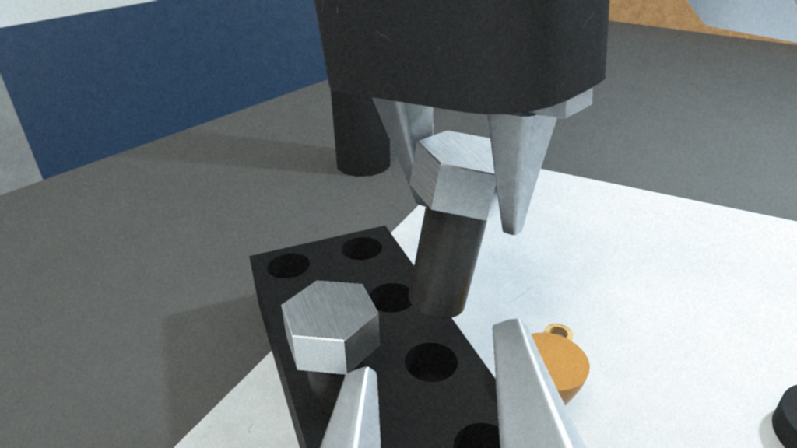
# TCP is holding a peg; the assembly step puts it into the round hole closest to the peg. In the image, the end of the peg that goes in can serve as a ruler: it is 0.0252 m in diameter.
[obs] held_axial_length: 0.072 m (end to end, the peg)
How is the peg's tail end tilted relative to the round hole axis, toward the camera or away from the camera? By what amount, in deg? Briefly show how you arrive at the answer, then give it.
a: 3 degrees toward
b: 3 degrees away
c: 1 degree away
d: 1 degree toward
If it were straight, the peg would be seen about 50° from end-on
It's seen about 53° from end-on
Its tail end leans 53 - 50 = 3° away from the camera, so its tip points toward the camera
Final answer: b

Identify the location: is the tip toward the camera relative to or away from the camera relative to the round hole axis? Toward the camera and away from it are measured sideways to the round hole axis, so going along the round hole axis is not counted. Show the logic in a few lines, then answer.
Tip at (436, 301), round hole at (431, 361)
Gap along the axis ≈ 40.2 mm
Pushed straight in, it lands at (434, 366)
Its miss has a component of 5.3 px toward the camera
Scale that way ≈ 1.55 px/mm
Offset = 5.3 / 1.55 = 3.4 mm
Final answer: toward

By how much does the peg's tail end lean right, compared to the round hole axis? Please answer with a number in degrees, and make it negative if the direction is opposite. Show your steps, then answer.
Tip at (436, 301)
50 mm back along its center line: (459, 201)
If it were straight, that would be at (438, 203)
The difference has a component of 20.2 px right
At about 2.56 px/mm, that's 20.2 / 2.56 = 7.9 mm
Its tail end leans asin(7.9 / 50) = 9° that way, so its tip points left
Final answer: +9
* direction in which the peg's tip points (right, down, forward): [-0.15, 0.86, 0.50]
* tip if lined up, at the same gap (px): (432, 296)
